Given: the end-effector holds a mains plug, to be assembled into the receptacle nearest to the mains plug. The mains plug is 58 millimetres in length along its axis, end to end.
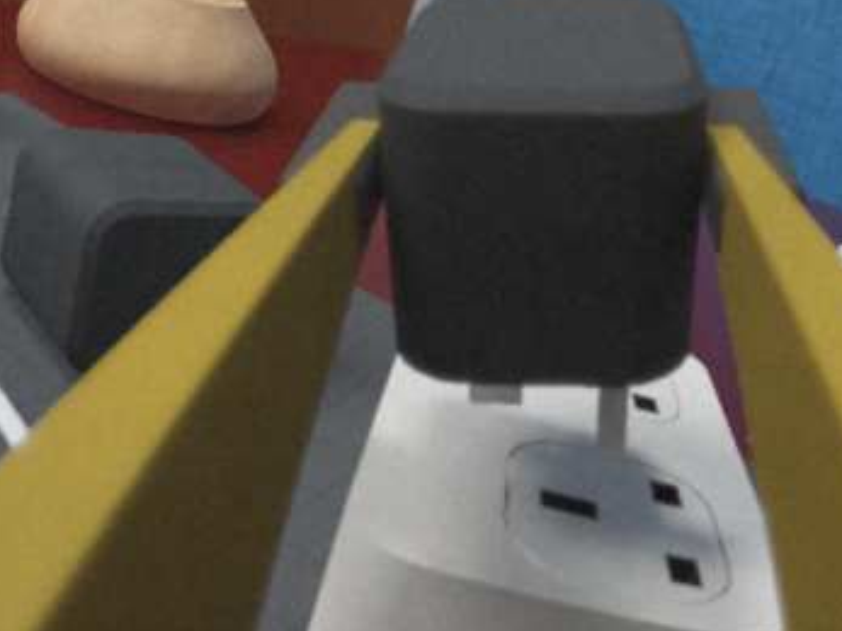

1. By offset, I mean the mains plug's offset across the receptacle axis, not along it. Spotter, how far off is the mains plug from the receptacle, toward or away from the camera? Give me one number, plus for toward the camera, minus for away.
-4.7 mm
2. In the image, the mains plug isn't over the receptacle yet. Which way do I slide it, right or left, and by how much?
Right, 16.5 mm
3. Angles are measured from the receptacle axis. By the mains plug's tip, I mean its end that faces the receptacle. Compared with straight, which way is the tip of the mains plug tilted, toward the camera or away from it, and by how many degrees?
Away from the camera, 16°
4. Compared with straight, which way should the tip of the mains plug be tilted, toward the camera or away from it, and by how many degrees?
Toward the camera, 16°
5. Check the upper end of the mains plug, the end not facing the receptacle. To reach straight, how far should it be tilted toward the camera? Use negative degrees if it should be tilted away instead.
-16°
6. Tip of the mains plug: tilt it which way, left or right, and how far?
15° to the left
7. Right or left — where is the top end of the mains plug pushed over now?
It is pushed over to the left.
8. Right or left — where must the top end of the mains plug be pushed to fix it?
It must be pushed to the right.
